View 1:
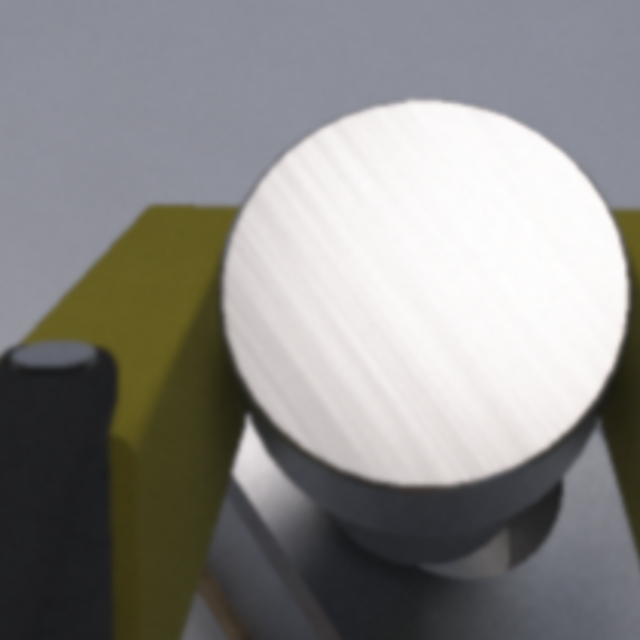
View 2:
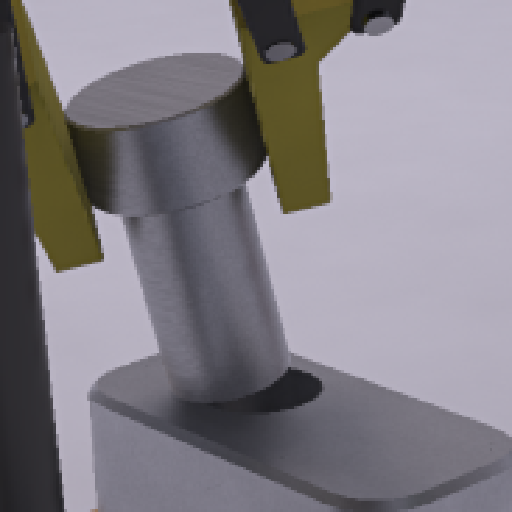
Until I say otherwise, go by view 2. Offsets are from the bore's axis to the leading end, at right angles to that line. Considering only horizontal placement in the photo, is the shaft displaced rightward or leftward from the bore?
It's displaced leftward.
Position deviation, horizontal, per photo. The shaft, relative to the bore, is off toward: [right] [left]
Left
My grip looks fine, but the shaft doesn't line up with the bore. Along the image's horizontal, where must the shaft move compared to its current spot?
To the right of it.
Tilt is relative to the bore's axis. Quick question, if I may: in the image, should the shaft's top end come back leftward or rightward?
It should come back 10° rightward.
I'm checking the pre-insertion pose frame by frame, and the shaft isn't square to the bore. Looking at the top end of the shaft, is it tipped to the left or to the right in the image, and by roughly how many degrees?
To the left, about 10°
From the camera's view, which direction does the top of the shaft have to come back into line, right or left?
Right
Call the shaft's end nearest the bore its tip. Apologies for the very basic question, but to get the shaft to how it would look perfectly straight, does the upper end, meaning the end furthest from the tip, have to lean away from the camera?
Yes
